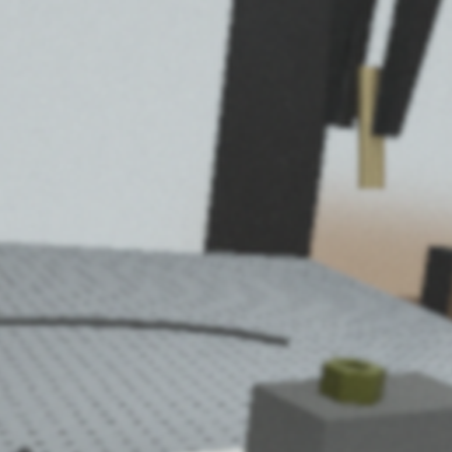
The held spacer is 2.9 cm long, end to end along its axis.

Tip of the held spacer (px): [370, 188]
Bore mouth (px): [354, 364]
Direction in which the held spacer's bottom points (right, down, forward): [0.01, 0.99, 0.17]
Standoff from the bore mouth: 43.3 mm
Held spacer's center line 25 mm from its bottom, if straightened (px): [386, 82]
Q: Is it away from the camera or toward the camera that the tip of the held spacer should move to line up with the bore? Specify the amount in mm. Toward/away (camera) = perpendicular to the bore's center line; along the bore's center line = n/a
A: Can't tell exactly from this view: somewhere between 8.0 mm toward and 8.0 mm away. I'd look again from closer, or from another side.
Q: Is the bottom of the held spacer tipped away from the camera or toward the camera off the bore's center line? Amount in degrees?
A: Hard to tell from this view: somewhere between 19° toward and 12° away. I'd look again from closer, or from another side.
